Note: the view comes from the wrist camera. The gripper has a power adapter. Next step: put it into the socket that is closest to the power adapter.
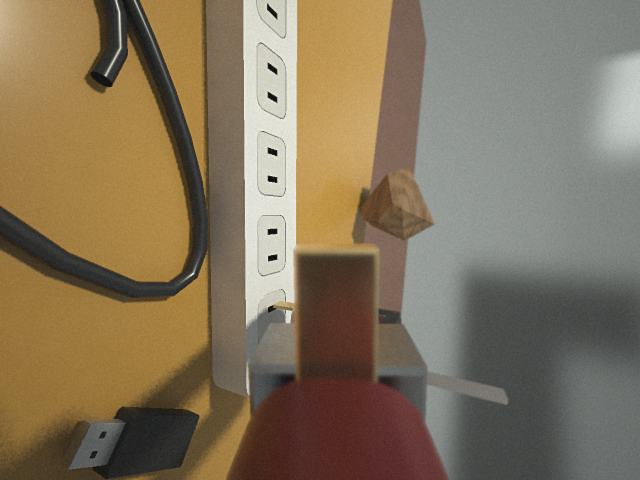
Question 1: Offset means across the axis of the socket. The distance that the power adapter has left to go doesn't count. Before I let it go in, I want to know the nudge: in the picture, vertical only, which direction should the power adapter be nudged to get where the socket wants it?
Down

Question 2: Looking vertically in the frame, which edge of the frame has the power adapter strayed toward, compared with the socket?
The top edge
